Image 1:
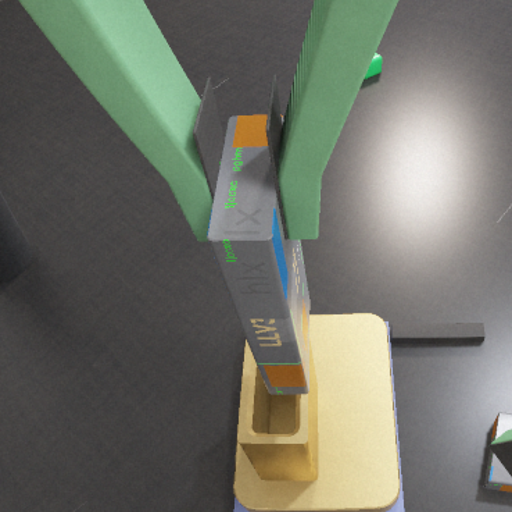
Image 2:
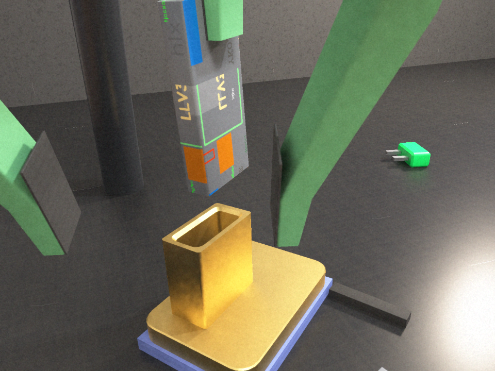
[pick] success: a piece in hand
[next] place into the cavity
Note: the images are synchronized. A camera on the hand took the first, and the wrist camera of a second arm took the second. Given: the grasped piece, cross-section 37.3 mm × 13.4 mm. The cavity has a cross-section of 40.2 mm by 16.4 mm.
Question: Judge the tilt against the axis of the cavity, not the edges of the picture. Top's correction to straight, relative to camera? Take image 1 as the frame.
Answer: 5° away from the camera.
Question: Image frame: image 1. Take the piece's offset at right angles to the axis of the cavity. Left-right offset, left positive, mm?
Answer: -9.1 mm
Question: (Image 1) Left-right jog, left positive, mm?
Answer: 9.1 mm
